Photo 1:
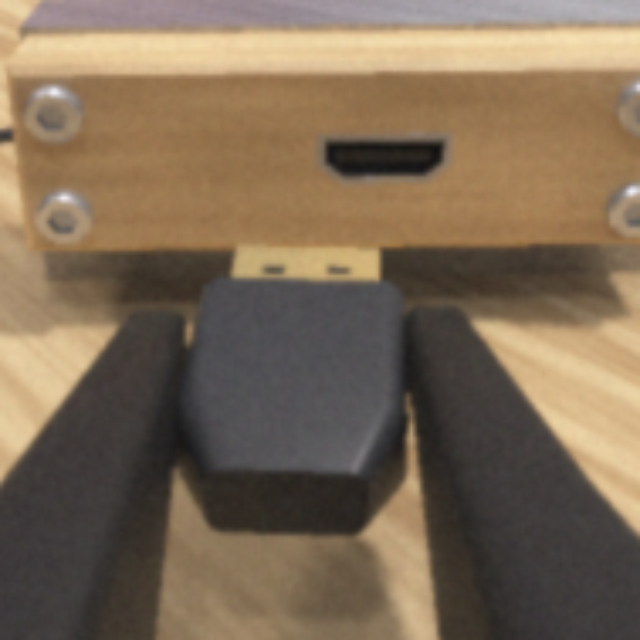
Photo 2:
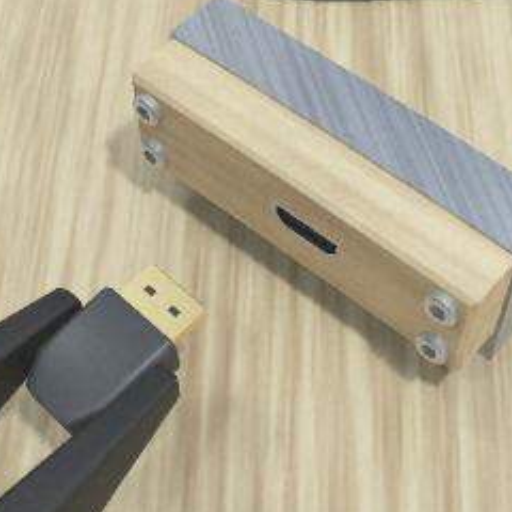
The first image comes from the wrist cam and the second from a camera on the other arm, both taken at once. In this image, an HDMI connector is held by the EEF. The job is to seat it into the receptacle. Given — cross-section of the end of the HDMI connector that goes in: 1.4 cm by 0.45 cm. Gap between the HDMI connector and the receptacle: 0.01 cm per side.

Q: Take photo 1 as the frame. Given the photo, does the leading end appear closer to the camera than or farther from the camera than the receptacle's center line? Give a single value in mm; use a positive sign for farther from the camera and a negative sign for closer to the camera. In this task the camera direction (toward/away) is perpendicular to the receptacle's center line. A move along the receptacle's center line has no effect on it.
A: 0.4
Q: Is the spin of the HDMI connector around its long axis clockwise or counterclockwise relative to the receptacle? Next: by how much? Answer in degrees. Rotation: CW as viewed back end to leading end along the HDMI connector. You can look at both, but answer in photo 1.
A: 0°
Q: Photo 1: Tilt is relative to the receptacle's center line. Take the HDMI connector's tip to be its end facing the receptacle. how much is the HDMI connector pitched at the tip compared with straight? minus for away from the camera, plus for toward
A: +5°
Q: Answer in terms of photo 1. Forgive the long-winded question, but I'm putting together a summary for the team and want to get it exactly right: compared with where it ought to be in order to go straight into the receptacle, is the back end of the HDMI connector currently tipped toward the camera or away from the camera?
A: Away
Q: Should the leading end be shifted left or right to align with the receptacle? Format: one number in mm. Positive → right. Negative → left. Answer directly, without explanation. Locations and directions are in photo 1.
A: 9.4
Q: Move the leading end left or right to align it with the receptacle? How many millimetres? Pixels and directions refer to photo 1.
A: 9.4 mm right
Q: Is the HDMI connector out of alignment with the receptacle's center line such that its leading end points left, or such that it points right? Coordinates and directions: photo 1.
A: right
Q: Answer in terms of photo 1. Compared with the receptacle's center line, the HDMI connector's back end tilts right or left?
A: left
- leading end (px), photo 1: (308, 264)
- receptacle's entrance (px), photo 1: (384, 158)
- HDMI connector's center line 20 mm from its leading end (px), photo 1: (295, 398)
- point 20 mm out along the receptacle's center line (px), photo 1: (398, 235)
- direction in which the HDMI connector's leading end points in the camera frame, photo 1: [0.05, -0.46, 0.89]
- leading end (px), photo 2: (181, 291)
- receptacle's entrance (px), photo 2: (305, 231)
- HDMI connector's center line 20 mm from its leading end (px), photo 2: (99, 366)
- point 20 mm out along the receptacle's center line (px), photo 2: (233, 303)
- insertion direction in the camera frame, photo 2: [0.65, -0.67, 0.37]
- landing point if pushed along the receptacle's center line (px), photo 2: (267, 209)
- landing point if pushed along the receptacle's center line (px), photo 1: (306, 169)
